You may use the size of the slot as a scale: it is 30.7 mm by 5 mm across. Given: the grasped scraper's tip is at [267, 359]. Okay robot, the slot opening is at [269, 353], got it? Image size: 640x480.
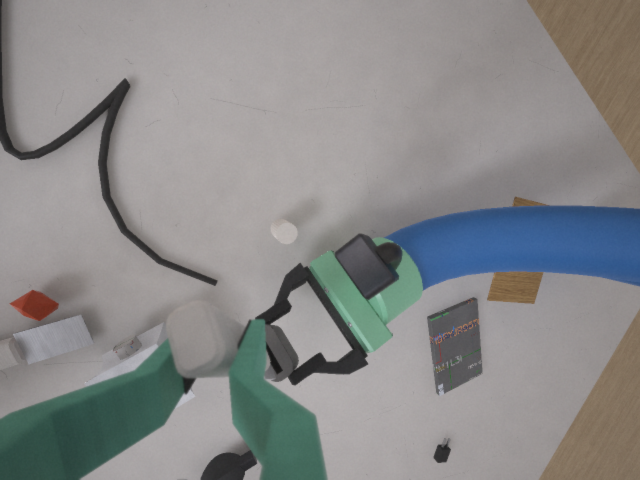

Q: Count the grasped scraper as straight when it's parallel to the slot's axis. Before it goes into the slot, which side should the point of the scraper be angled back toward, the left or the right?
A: It should be angled back toward the right.
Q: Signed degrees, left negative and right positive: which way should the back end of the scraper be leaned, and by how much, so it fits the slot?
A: -2°
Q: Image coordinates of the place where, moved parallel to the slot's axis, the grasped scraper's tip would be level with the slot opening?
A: [271, 357]
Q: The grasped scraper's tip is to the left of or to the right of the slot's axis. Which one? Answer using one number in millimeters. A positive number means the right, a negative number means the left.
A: 1.7
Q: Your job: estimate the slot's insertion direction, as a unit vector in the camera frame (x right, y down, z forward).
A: [0.03, 0.30, 0.95]
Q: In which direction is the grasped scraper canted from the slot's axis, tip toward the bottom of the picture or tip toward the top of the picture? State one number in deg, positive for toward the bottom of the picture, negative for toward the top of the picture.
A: 7
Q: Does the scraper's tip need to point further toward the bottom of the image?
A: No
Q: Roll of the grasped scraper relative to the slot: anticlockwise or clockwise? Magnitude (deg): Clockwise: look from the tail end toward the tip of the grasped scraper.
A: Clockwise, 8°
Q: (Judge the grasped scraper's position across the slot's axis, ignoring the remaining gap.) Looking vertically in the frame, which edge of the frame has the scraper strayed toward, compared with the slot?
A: The bottom edge
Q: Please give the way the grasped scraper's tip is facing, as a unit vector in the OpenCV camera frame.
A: [0.00, 0.42, 0.91]
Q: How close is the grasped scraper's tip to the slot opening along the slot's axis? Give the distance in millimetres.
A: Can't tell exactly when looking along the axis: about 0 to 17 mm. A look from the side would help.
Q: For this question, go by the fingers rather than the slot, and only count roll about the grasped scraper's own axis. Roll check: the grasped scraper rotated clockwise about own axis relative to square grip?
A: No
